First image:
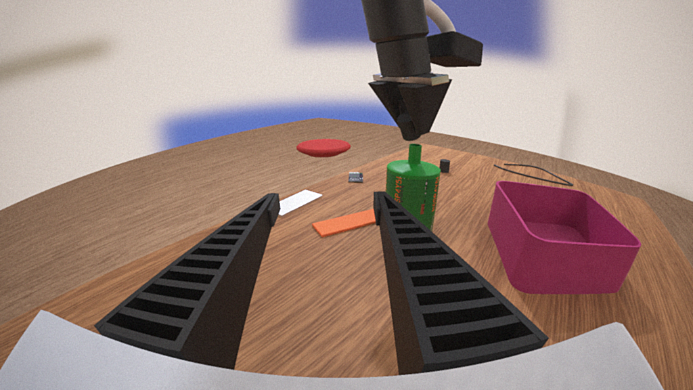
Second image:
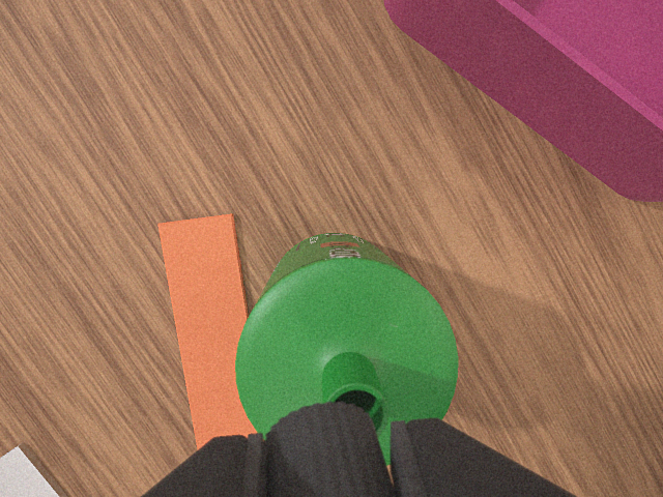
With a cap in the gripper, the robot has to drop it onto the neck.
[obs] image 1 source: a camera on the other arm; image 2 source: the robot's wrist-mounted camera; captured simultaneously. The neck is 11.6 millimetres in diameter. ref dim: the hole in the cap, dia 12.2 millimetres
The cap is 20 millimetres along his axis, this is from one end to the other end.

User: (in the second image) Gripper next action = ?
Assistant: Swing the cap's tail end 7 deg left and 28 deg to the near side, pivoting on its leading end. Shift the cap 6.5 mm right and 0.7 mm to the far side. Then push it straight on.
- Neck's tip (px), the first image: (415, 144)
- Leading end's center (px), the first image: (412, 135)
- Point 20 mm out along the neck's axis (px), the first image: (416, 122)
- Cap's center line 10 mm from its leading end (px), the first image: (409, 126)
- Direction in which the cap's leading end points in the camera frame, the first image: [0.35, 0.68, 0.64]
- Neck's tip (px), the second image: (356, 415)
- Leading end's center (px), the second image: (319, 438)
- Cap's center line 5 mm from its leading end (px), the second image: (325, 468)
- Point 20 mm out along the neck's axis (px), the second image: (370, 489)
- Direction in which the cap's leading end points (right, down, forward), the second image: [-0.20, -0.54, 0.81]
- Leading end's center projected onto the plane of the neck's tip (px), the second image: (318, 415)
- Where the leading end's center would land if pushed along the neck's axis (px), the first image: (411, 143)
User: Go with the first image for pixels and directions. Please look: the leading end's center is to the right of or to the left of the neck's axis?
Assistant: Left
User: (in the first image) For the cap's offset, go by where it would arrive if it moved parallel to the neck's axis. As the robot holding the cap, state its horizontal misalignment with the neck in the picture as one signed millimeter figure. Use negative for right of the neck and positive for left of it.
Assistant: +3.7 mm
